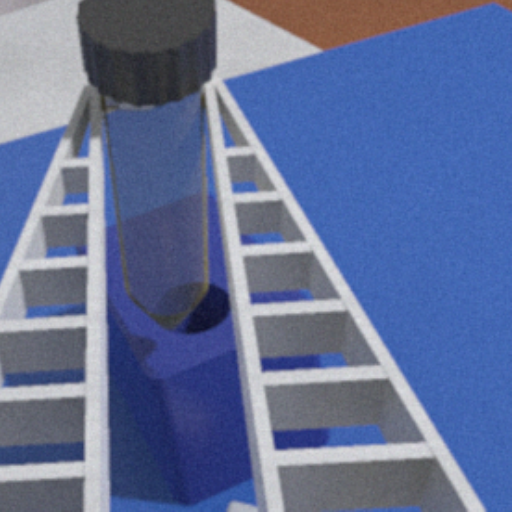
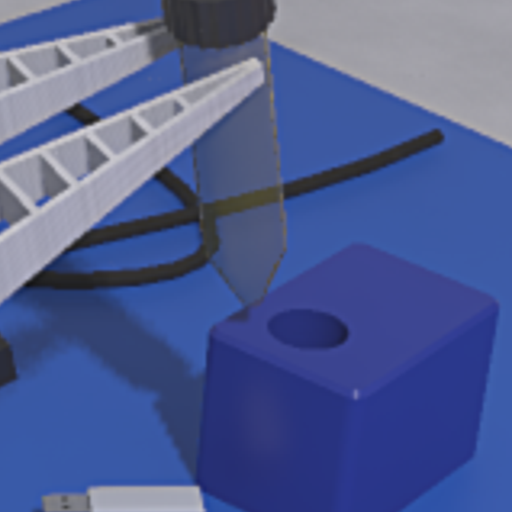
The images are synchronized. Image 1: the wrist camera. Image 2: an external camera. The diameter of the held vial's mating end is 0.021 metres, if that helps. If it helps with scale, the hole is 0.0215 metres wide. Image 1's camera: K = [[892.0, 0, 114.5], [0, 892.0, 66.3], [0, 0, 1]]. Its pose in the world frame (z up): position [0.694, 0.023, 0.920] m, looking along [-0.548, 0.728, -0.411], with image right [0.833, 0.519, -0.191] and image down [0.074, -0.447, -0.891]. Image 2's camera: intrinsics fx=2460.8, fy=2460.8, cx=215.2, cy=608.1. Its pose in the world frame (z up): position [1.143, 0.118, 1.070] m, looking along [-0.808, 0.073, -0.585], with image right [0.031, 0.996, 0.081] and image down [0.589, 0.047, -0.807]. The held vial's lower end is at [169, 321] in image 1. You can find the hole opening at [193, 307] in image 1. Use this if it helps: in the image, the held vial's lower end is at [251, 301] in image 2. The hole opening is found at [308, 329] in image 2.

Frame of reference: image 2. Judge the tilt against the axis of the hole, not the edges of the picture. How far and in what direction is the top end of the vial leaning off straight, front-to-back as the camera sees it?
15° toward the camera

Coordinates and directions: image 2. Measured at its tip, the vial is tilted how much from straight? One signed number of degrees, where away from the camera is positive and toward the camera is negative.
+15°

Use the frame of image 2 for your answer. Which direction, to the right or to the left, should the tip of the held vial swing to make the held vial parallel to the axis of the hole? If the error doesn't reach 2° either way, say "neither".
Left

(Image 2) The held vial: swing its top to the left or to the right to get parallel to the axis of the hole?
Right

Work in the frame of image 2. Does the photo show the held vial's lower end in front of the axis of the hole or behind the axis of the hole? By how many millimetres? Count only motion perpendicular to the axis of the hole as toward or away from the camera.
In front, 4.3 mm

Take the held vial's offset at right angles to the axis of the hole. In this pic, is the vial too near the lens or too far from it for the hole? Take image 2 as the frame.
Too near
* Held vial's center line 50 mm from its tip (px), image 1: [159, 195]
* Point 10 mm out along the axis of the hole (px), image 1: [187, 278]
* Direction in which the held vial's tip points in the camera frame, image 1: [0.08, 0.75, 0.65]
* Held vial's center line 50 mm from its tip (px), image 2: [234, 149]
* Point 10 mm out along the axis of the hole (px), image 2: [312, 295]
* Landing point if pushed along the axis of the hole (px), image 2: [248, 331]
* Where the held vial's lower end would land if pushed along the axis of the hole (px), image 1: [174, 347]
